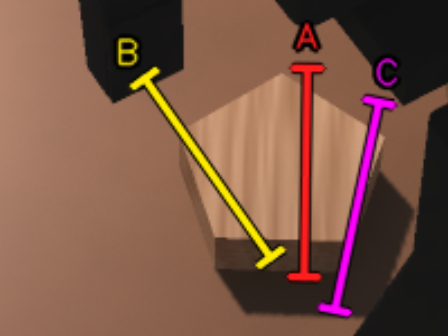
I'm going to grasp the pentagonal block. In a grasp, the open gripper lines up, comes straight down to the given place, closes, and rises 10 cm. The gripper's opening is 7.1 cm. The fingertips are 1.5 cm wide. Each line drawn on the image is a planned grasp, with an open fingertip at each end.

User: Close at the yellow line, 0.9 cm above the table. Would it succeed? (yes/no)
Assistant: no
